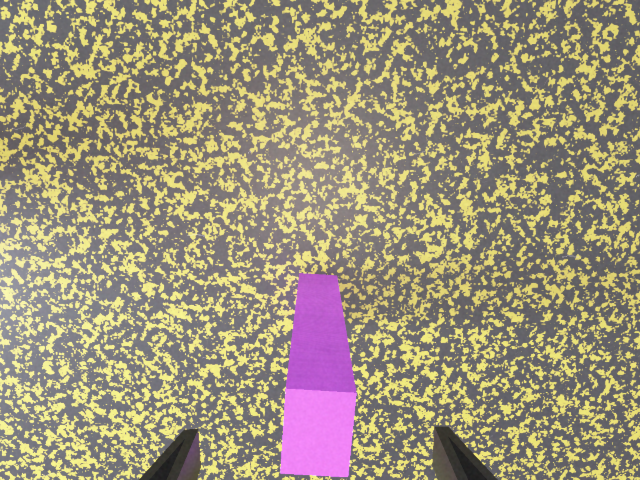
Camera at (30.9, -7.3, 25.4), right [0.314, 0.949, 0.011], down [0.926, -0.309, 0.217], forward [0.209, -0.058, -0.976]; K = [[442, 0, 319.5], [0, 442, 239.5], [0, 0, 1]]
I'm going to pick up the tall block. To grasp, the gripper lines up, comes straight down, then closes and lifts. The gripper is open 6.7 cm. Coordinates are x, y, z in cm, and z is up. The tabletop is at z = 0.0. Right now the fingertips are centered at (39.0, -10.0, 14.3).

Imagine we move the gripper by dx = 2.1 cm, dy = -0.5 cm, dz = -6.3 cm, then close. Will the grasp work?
Yes

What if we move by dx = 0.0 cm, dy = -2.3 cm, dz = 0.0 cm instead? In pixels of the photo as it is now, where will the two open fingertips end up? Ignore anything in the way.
(124, 470) and (355, 468)

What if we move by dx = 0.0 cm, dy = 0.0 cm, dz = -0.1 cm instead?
(200, 446) and (432, 444)

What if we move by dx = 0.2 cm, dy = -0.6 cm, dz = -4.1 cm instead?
(213, 385) and (390, 383)

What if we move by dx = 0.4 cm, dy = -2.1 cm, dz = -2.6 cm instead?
(167, 422) and (359, 420)

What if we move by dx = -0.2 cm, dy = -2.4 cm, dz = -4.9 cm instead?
(172, 377) and (341, 376)

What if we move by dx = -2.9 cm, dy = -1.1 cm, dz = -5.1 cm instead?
(180, 305) and (352, 303)
